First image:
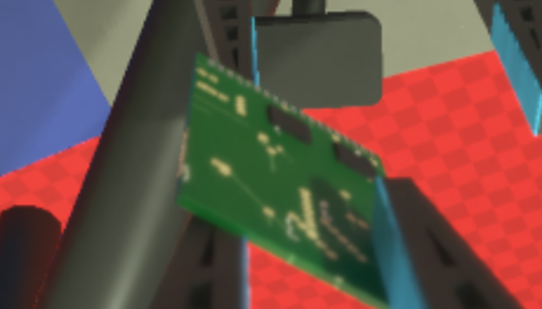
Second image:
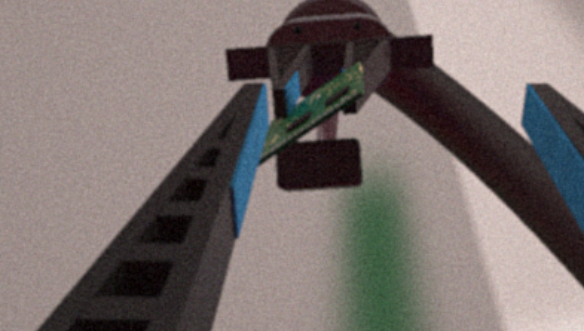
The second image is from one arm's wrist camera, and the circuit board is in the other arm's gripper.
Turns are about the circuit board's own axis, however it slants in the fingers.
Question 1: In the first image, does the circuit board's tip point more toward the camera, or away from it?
away
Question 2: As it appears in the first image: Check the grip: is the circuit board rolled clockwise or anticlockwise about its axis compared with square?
clockwise
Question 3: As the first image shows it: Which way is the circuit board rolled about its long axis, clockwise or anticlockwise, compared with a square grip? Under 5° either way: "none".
clockwise
